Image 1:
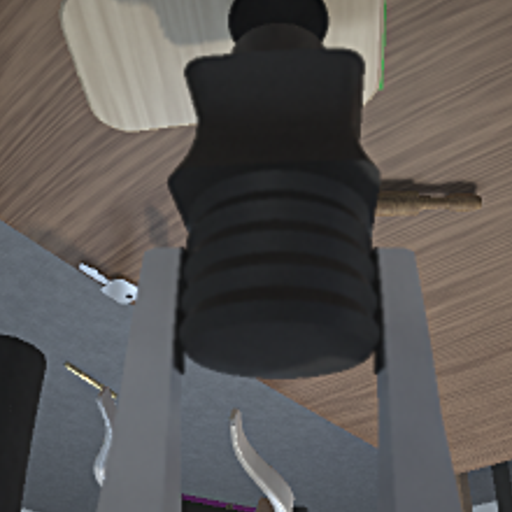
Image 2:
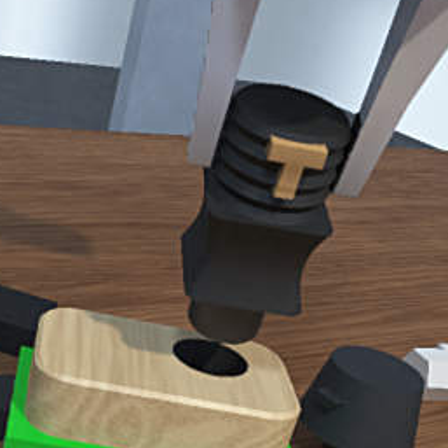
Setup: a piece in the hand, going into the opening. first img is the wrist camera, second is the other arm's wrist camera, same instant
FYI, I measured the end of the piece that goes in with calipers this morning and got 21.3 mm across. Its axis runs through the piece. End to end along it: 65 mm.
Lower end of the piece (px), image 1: (279, 59)
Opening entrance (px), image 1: (278, 22)
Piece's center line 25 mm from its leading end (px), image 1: (279, 146)
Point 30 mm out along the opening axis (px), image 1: (280, 88)
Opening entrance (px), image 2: (210, 357)
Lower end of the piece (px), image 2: (222, 322)
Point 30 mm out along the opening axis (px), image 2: (237, 265)
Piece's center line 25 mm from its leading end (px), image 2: (246, 249)
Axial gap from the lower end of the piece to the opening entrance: 13 mm
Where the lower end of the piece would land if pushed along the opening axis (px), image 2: (210, 361)
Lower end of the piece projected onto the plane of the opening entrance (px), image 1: (278, 33)

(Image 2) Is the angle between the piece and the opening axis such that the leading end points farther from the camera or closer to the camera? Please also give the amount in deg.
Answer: 12° farther

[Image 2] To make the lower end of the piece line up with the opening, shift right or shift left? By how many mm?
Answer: 0 mm

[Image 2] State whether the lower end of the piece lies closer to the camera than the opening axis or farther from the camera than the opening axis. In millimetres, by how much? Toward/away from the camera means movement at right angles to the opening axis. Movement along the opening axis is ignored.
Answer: 3 mm closer

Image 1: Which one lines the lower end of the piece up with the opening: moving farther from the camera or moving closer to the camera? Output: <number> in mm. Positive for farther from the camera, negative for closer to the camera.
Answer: -3

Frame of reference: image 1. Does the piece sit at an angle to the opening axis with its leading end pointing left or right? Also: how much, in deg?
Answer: 1° right

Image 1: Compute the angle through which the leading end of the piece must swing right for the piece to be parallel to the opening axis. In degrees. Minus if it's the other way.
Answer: -1

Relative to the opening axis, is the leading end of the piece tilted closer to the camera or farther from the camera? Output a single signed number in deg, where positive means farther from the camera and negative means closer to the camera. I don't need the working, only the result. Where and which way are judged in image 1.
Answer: -12
